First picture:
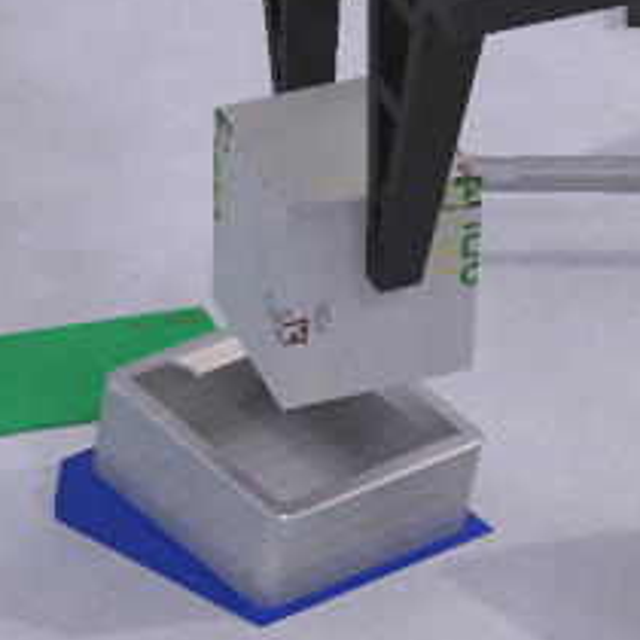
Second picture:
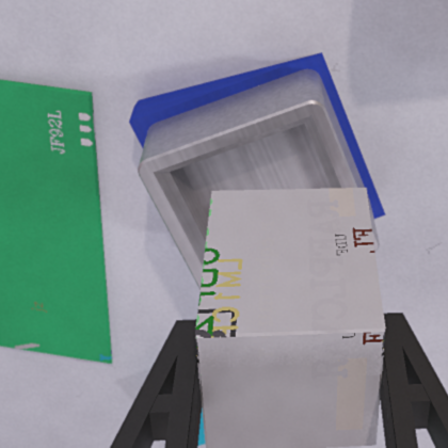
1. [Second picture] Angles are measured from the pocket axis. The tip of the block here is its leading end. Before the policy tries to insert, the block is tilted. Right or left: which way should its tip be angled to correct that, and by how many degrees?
Left, 2 degrees
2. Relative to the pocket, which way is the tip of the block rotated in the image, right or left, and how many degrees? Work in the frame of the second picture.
Right, 2 degrees
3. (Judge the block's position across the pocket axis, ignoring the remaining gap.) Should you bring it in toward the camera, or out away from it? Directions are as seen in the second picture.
Out away from it
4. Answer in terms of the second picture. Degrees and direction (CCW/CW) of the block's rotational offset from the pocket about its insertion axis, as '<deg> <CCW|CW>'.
20 CW
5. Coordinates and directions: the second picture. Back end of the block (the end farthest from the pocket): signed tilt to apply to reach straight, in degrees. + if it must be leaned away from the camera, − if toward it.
-8°
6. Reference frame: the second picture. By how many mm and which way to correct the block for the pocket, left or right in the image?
4.4 mm left
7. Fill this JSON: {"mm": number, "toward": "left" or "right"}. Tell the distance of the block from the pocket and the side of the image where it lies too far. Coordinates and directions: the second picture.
{"mm": 4.4, "toward": "right"}
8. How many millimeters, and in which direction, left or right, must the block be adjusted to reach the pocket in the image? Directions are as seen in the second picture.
4.4 mm, left
